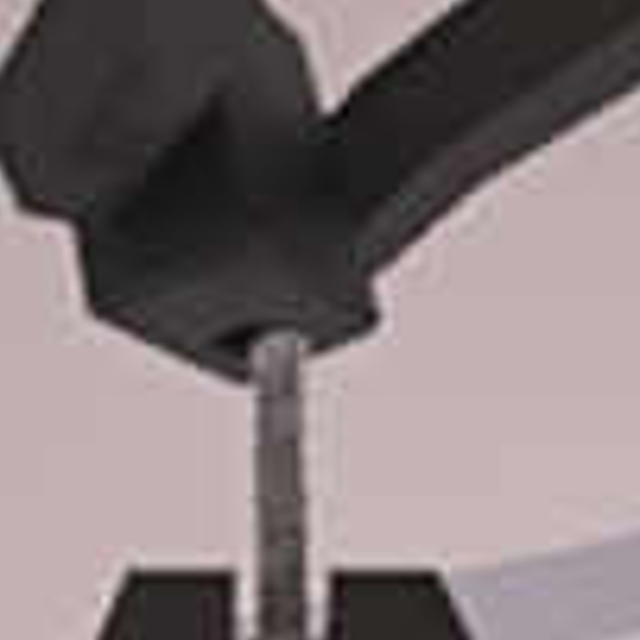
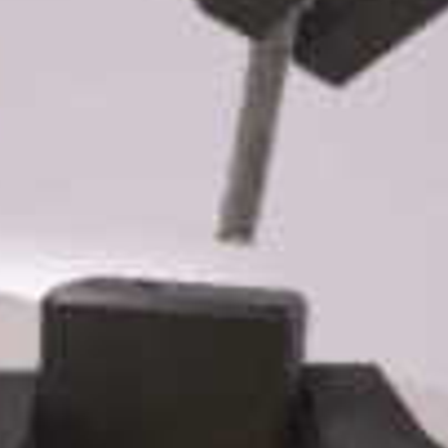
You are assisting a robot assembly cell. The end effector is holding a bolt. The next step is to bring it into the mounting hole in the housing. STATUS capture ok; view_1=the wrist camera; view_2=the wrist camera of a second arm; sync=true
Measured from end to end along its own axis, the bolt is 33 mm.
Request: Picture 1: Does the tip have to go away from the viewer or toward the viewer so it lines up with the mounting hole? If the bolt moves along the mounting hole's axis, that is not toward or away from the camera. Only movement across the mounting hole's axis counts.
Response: away
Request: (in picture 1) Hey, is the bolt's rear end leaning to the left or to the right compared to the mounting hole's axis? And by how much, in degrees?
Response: 11.8 degrees left
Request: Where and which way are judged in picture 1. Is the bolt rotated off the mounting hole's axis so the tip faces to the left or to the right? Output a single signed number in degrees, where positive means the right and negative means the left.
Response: 11.8
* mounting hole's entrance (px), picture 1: [247, 341]
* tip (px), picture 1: [280, 341]
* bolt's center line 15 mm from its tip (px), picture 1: [281, 495]
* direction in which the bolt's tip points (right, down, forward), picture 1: [0.01, -0.95, 0.30]
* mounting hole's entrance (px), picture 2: [160, 285]
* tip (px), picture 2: [234, 243]
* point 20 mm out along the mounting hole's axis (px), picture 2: [169, 120]
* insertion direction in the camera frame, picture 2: [-0.05, 0.99, 0.15]
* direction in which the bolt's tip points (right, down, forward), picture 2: [-0.19, 0.98, 0.00]
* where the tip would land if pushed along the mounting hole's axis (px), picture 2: [231, 299]
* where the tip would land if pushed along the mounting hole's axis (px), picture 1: [265, 282]
